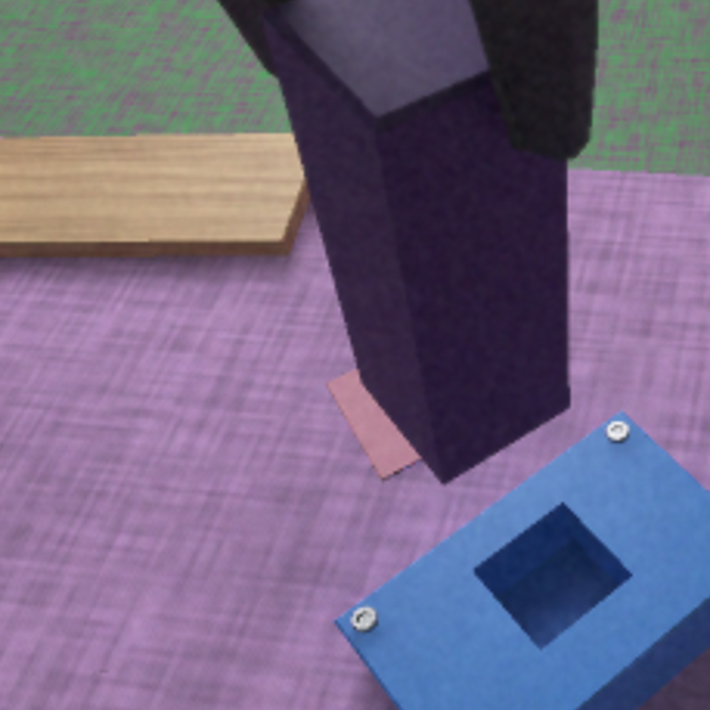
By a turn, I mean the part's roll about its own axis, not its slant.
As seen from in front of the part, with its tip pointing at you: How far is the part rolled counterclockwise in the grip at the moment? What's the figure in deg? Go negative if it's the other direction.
+22

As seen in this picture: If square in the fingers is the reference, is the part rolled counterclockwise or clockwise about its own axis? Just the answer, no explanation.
clockwise

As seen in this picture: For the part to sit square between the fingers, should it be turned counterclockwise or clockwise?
counterclockwise

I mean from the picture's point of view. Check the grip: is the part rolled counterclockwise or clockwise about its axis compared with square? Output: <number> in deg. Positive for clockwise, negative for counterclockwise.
+22
